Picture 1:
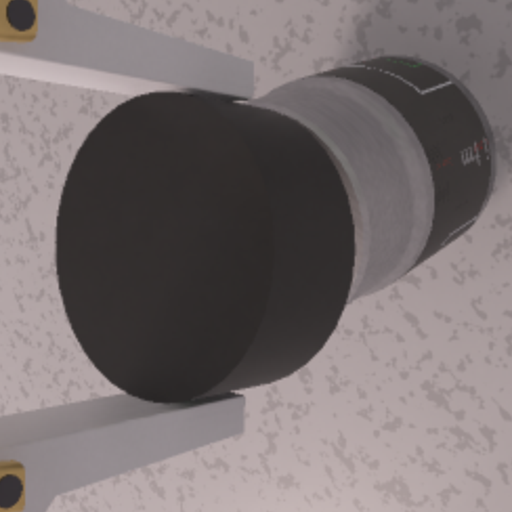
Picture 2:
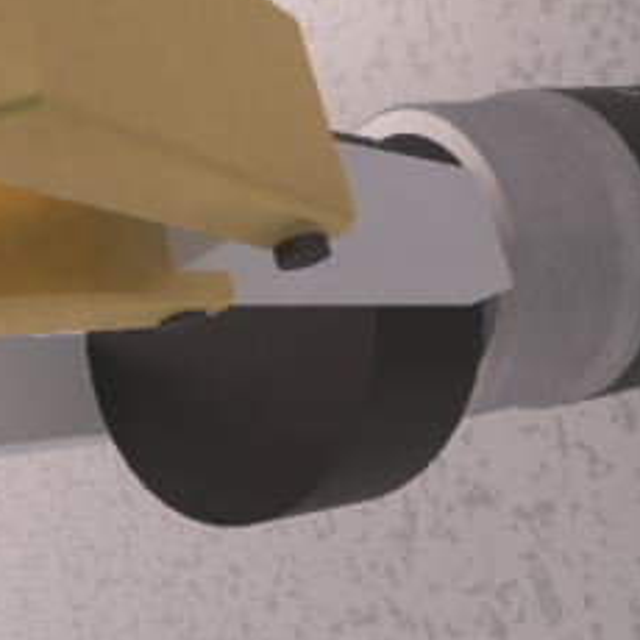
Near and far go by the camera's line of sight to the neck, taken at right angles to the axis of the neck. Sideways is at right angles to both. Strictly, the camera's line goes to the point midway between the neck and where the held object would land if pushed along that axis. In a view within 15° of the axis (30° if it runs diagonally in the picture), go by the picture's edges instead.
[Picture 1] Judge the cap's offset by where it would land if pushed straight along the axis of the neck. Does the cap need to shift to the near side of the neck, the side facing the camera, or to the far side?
far
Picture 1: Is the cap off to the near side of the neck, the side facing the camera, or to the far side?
near
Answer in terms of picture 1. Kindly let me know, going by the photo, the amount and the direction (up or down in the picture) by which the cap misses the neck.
Down, 3 mm
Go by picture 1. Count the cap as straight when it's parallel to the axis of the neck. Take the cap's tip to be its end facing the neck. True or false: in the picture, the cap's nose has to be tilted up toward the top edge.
True
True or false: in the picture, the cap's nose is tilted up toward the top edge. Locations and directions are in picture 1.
False
